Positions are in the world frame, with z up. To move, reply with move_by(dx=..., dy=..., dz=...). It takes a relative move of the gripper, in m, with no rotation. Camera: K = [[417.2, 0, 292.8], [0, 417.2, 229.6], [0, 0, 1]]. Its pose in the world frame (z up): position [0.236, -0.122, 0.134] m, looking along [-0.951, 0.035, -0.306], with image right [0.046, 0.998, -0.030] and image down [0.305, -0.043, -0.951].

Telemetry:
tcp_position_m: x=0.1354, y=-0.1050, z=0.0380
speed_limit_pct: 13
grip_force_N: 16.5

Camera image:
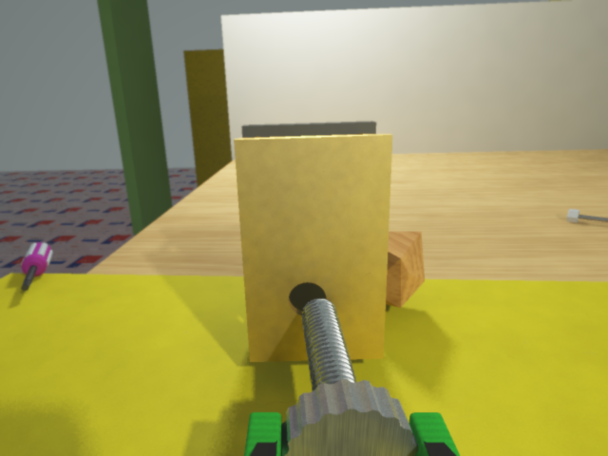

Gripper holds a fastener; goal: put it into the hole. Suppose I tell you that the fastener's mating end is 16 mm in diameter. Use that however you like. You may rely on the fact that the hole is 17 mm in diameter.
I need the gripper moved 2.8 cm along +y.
move_by(dx=0.0000, dy=0.0280, dz=0.0000)
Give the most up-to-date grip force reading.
16.5 N
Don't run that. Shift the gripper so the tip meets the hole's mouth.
move_by(dx=-0.0021, dy=-0.0049, dz=0.0058)
